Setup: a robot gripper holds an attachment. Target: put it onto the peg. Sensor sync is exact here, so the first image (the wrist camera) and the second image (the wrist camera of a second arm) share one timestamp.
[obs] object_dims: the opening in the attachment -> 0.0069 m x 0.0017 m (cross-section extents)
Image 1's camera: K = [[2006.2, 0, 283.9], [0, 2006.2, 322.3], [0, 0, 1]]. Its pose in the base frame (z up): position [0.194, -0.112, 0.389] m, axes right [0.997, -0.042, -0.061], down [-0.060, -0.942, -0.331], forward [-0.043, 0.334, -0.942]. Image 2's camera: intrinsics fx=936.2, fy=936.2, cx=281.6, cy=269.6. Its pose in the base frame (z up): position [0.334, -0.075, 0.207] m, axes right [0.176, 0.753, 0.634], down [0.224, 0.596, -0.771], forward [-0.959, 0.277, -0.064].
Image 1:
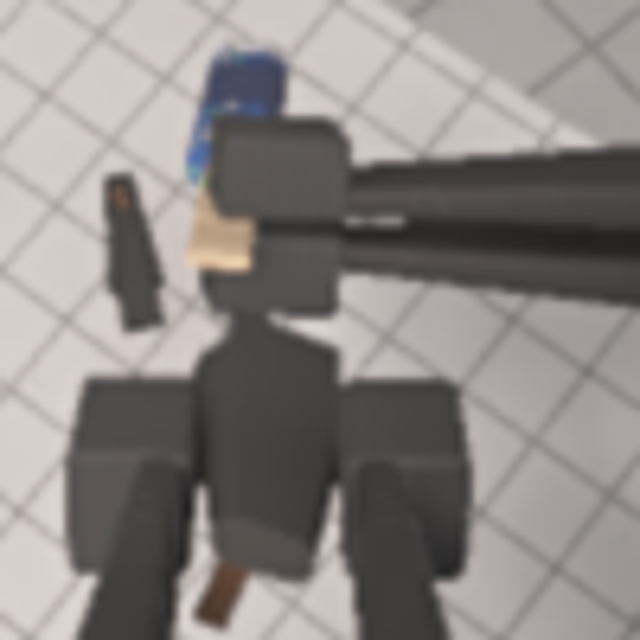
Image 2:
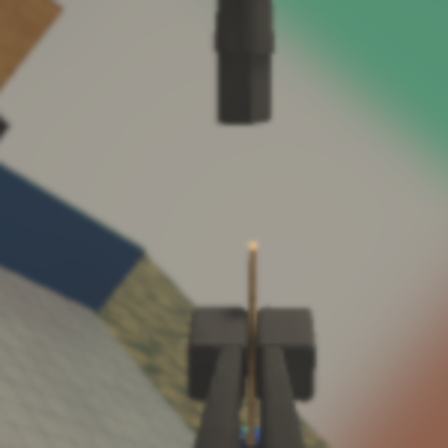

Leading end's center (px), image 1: [276, 351]
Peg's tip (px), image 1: [216, 260]
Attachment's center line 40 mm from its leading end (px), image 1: [263, 540]
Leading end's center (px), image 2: [244, 123]
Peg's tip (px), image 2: [252, 245]
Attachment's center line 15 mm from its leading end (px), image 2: [245, 25]
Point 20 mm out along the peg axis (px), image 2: [254, 127]
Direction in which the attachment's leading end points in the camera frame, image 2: [-0.02, 0.97, 0.22]
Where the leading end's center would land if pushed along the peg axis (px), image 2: [243, 253]
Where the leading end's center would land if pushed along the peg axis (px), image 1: [281, 279]
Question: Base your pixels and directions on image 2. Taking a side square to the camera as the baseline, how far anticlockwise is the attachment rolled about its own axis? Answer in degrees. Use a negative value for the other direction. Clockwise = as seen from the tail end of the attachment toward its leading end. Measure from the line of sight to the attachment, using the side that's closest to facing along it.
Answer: -19
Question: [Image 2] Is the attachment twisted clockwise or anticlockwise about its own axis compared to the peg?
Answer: Clockwise
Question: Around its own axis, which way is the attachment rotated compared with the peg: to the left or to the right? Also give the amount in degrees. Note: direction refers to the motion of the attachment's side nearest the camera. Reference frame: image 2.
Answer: Left, 19°
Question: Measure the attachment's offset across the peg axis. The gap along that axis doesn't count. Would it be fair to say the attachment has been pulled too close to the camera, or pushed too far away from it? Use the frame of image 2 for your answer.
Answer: pulled
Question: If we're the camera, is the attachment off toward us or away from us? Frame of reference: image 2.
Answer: toward us
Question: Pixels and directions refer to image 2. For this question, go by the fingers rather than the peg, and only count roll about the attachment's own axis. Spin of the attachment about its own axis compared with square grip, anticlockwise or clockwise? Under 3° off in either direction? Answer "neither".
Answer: Clockwise
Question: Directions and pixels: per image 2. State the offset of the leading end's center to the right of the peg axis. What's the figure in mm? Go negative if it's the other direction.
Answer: -1.6
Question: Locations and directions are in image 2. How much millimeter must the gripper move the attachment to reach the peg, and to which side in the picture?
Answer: 1.6 mm to the right
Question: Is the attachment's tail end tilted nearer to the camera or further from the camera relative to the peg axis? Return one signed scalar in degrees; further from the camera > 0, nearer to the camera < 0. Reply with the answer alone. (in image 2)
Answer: 0
